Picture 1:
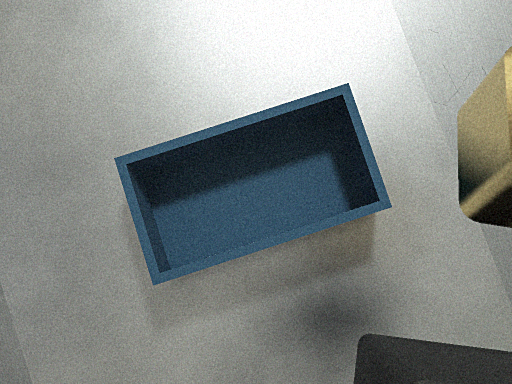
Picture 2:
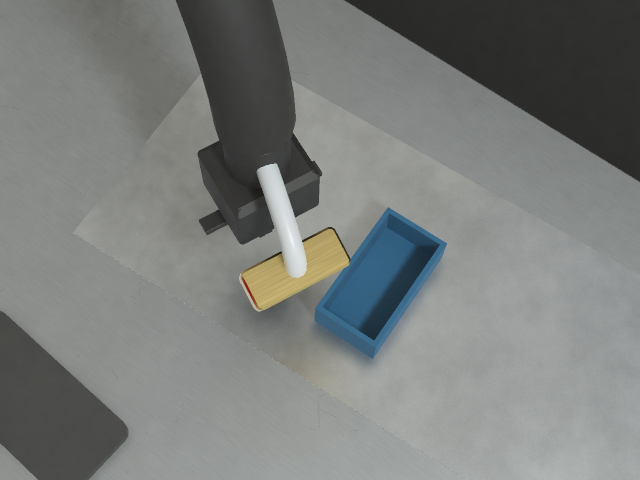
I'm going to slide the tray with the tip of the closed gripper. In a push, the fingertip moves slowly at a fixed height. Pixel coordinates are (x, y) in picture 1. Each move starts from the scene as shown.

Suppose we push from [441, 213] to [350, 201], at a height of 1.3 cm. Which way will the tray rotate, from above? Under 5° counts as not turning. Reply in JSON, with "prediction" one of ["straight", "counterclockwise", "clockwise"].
{"prediction": "straight"}

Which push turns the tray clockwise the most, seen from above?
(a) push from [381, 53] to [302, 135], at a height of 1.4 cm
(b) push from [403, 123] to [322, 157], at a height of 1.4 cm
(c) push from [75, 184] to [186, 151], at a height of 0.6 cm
(c)

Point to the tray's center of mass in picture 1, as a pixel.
[252, 187]
